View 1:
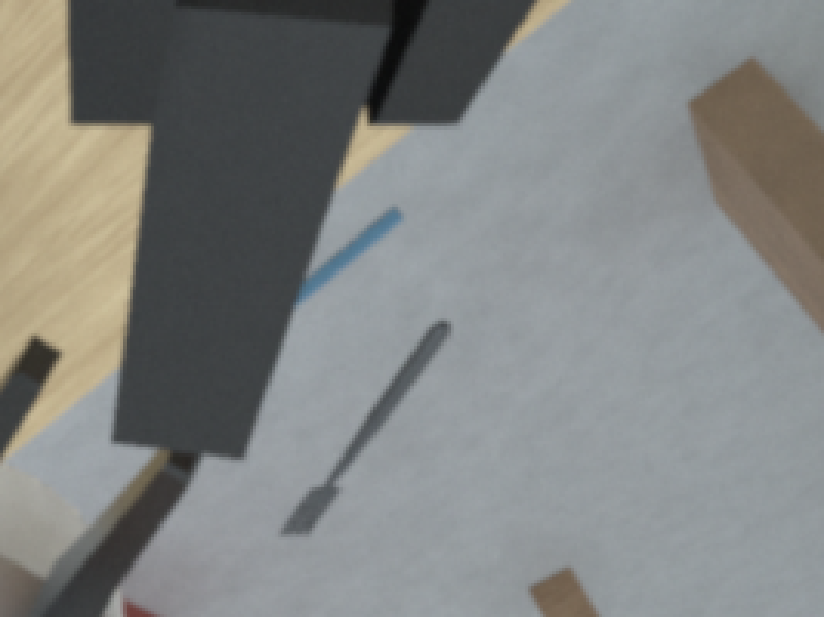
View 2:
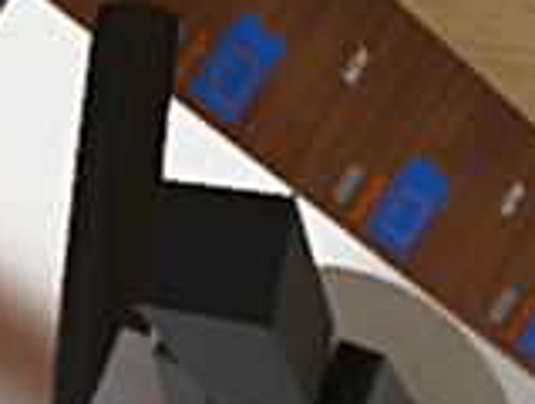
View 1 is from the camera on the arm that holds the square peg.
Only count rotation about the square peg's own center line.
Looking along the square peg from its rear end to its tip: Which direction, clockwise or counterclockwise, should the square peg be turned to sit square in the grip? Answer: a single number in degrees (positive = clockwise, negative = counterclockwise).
-10
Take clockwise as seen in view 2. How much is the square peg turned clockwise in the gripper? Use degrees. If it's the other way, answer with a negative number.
-10
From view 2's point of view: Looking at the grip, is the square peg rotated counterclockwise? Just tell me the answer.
yes
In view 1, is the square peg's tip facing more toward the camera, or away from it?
away
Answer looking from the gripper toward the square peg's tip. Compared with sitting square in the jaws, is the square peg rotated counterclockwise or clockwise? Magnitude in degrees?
clockwise, 10°
